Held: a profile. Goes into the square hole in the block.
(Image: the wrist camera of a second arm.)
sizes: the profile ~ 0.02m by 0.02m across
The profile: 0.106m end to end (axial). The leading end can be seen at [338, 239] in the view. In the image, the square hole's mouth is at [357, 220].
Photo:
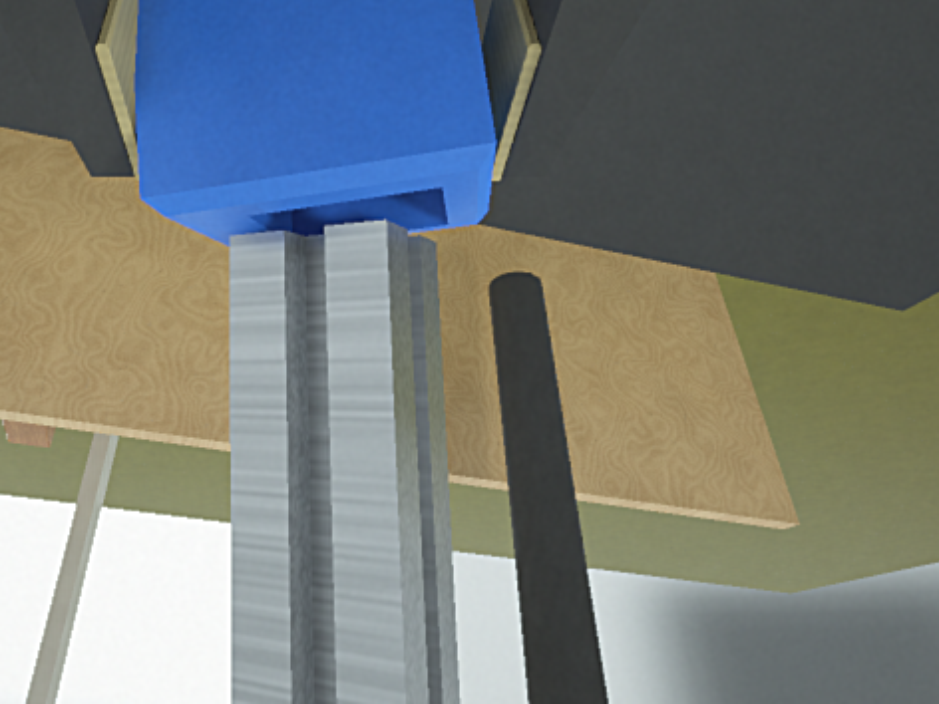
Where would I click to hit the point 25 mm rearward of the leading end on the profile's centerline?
[344, 442]
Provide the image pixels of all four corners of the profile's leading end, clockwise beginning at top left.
[229, 235], [386, 220], [436, 242], [302, 253]
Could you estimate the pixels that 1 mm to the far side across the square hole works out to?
1.7
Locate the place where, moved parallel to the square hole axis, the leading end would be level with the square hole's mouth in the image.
[337, 228]
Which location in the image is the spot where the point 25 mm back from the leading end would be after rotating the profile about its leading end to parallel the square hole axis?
[360, 442]
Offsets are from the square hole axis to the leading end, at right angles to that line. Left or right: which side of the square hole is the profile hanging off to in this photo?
left
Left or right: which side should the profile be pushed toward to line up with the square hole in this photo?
right
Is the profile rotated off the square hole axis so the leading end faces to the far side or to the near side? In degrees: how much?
2.1 degrees to the near side
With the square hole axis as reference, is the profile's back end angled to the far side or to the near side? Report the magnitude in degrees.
2.1 degrees to the far side
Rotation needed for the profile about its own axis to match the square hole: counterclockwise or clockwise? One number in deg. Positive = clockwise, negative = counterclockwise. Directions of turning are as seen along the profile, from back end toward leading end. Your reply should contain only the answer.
+13.1
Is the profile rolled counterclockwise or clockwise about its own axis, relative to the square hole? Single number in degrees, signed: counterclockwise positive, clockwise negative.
+13.1
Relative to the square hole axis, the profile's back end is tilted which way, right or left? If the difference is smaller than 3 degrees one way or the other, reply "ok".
left
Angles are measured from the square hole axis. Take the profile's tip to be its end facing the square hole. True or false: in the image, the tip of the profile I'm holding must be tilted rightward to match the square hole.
False
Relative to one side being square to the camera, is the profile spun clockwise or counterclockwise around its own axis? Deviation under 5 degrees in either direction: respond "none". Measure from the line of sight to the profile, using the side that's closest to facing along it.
counterclockwise
